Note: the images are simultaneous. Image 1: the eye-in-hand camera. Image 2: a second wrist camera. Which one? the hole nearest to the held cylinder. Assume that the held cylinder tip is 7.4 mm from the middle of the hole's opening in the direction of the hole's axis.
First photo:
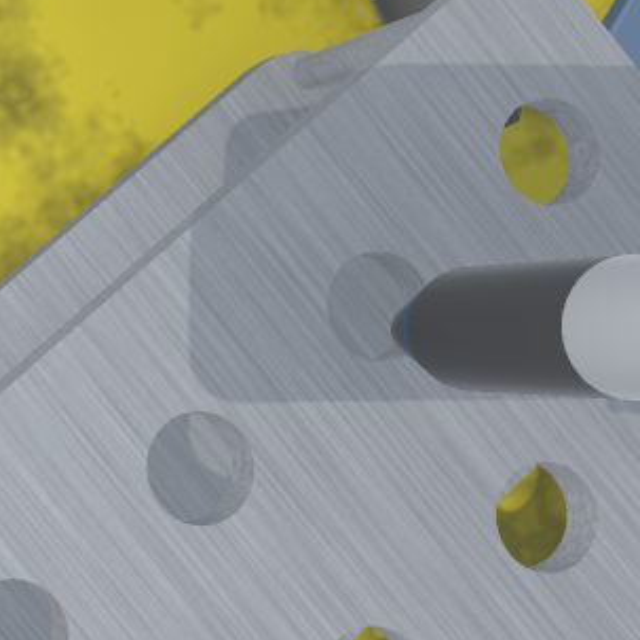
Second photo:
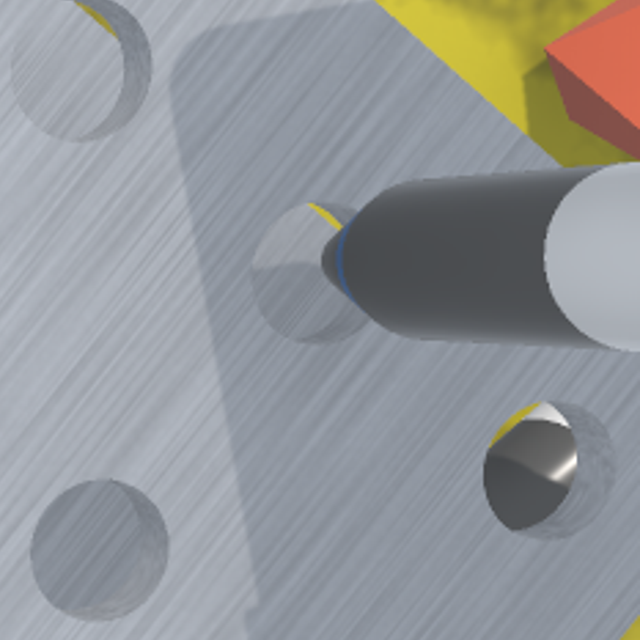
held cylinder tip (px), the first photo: (414, 329)
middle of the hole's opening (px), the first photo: (379, 306)
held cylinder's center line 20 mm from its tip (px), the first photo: (576, 327)
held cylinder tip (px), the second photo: (351, 260)
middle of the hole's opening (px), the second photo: (320, 273)
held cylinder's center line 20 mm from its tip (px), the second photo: (564, 257)
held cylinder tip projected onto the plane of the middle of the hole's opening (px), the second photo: (284, 255)
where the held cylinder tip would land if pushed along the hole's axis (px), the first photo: (361, 332)
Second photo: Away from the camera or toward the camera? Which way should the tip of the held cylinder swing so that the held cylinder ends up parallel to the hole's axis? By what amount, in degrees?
toward, 3.6 deg
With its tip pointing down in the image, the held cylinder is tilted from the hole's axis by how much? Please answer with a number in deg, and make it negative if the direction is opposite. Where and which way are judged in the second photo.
3.8
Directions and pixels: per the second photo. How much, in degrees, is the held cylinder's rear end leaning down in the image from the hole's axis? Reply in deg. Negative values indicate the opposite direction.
-3.8
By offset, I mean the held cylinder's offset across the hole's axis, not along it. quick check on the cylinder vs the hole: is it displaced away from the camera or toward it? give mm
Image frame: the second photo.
toward the camera, 3.6 mm
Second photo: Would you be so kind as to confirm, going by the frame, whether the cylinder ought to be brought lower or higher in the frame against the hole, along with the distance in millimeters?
Lower, 1.3 mm
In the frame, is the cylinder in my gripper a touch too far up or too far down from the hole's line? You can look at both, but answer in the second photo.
up
